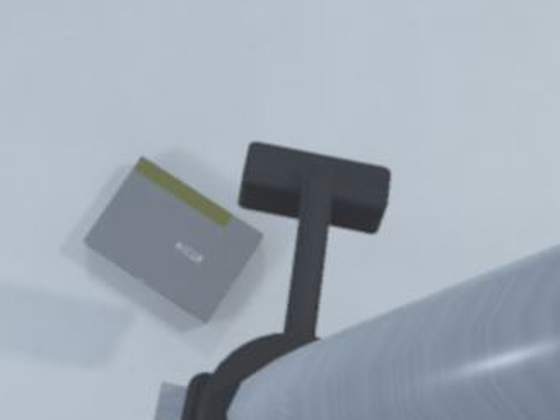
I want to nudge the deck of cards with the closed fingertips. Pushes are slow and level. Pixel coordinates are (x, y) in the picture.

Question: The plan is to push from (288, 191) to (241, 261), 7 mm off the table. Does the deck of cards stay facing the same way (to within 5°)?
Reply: No
